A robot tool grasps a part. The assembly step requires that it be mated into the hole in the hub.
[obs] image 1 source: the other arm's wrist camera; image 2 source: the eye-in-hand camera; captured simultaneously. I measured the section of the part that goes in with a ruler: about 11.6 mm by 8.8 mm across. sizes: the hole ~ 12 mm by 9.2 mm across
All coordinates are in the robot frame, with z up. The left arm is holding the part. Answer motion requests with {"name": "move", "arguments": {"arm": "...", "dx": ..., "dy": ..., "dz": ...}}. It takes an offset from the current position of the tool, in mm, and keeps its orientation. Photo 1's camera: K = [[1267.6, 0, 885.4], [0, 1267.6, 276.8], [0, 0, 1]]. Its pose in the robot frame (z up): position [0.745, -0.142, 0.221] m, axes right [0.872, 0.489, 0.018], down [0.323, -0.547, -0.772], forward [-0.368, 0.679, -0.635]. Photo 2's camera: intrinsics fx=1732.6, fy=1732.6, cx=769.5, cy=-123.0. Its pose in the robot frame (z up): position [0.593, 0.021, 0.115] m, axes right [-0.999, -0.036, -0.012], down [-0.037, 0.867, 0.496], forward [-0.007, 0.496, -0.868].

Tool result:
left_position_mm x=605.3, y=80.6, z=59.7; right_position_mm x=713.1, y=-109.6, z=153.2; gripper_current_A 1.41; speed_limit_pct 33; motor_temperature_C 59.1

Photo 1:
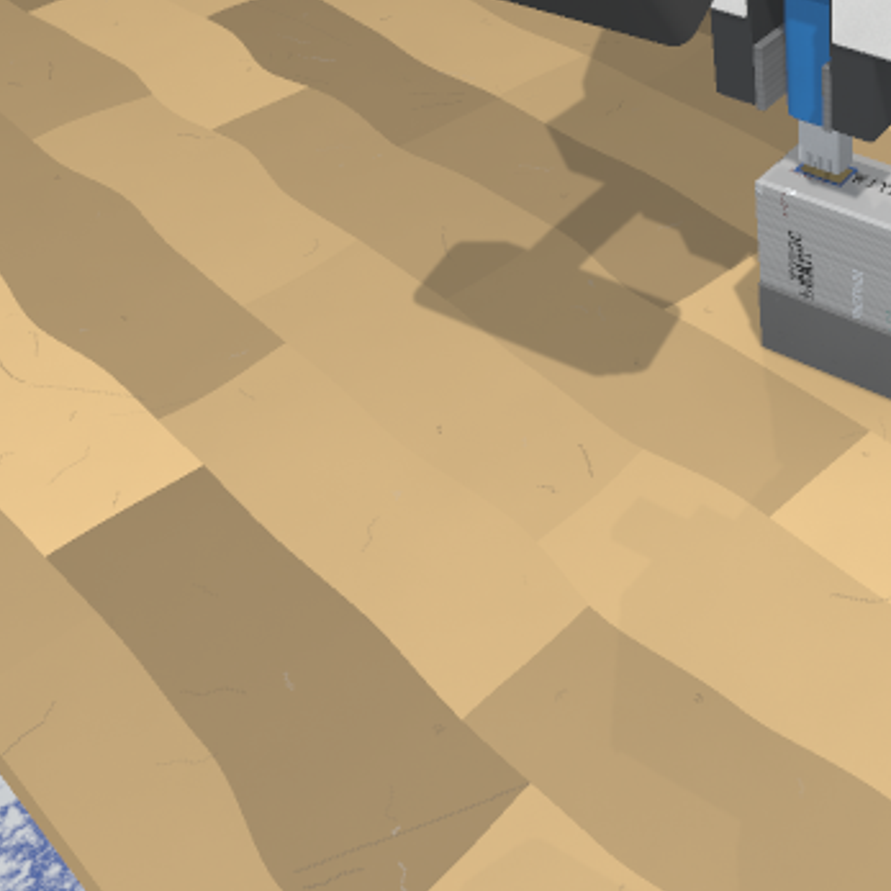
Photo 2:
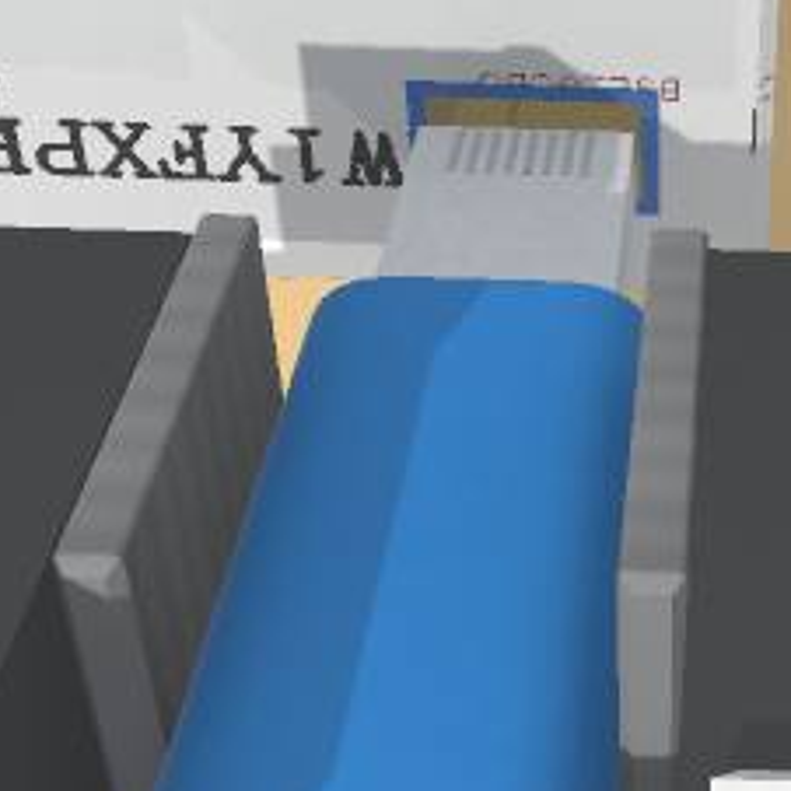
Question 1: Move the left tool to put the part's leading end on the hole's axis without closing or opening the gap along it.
{"name": "move", "arguments": {"arm": "left", "dx": 0.0, "dy": 0.1, "dz": 0.0}}
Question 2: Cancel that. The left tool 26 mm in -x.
{"name": "move", "arguments": {"arm": "left", "dx": -26.0, "dy": 0.0, "dz": 0.0}}
